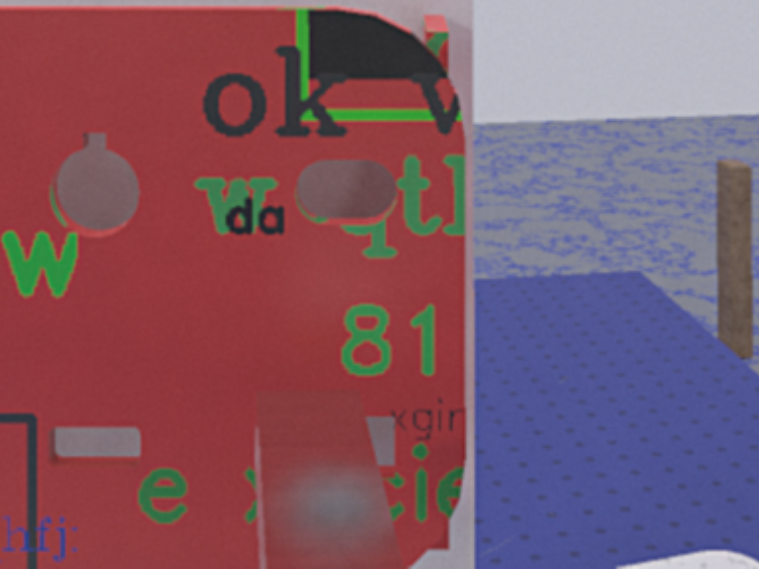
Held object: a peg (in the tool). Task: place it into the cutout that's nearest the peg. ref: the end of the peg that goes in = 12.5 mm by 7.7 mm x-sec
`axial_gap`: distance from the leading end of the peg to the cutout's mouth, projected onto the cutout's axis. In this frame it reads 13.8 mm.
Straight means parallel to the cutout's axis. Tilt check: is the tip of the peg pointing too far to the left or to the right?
left

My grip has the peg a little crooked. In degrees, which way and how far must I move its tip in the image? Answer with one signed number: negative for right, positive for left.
-7°

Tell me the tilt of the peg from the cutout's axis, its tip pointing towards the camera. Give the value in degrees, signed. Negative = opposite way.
-1

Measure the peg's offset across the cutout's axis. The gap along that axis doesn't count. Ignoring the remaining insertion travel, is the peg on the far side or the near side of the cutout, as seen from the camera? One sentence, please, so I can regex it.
It is on the near side.

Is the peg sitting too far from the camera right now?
No

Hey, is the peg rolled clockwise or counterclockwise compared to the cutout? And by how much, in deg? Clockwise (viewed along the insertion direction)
2° clockwise

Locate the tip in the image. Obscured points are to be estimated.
(307, 421)

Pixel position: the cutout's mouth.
(346, 447)

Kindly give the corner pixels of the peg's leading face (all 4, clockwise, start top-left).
(256, 391), (358, 389), (357, 452), (254, 455)

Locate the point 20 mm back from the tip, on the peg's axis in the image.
(318, 498)

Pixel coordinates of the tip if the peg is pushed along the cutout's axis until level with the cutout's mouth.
(313, 378)

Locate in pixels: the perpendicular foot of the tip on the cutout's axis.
(342, 497)
